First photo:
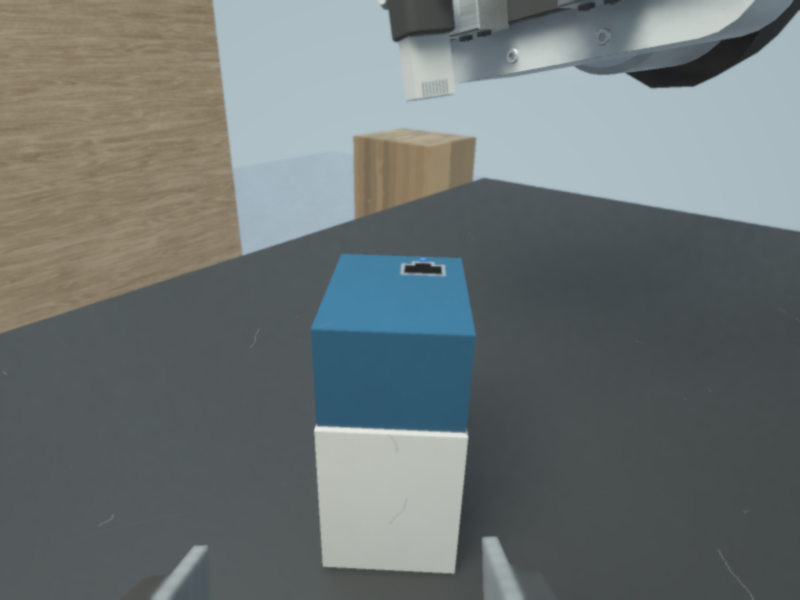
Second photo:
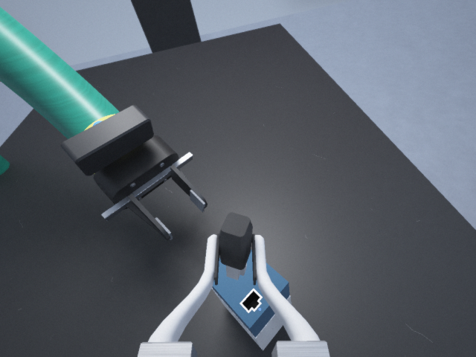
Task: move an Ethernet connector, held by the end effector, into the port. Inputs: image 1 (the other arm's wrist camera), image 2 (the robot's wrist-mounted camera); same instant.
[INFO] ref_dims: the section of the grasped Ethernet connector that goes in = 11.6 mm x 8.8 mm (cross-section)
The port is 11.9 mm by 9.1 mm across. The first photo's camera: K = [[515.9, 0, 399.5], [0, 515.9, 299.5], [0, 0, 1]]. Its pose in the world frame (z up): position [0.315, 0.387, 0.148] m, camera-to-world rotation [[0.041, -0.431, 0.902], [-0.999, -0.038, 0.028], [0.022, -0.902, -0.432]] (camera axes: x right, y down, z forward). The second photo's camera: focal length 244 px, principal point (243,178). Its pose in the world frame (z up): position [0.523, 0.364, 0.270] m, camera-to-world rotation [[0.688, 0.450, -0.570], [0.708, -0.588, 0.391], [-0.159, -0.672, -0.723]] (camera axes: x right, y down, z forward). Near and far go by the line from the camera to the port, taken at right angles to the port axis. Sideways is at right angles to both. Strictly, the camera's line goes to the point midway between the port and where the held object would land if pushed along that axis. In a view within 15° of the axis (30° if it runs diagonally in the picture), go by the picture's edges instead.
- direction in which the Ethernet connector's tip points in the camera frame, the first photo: [0.14, 0.93, 0.34]
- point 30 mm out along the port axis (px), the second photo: (244,285)
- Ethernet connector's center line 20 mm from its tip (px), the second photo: (235,250)

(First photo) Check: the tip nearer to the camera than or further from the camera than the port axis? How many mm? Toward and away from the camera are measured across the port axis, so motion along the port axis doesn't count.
2.4 mm nearer

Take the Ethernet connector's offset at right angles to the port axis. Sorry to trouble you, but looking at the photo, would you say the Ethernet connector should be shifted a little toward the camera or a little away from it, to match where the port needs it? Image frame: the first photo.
away
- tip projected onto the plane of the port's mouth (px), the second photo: (248,297)
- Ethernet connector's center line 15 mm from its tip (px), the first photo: (423,36)
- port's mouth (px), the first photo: (423,269)

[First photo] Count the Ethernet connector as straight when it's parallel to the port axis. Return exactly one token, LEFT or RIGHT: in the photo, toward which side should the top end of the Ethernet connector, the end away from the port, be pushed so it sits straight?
RIGHT

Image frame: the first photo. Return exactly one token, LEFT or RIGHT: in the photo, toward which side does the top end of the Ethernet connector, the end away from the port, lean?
LEFT
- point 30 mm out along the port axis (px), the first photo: (427,174)
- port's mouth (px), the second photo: (251,300)

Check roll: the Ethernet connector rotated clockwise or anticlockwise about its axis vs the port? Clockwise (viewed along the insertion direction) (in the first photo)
anticlockwise
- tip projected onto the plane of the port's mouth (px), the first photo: (422,272)
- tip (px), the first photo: (430,98)

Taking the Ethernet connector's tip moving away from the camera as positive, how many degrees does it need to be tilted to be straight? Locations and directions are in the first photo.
5°

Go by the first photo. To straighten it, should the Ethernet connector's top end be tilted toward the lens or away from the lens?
Toward the lens, 5 degrees.
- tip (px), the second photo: (235,268)

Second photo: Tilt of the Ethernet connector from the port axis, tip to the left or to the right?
left

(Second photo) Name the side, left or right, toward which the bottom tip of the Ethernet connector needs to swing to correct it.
right
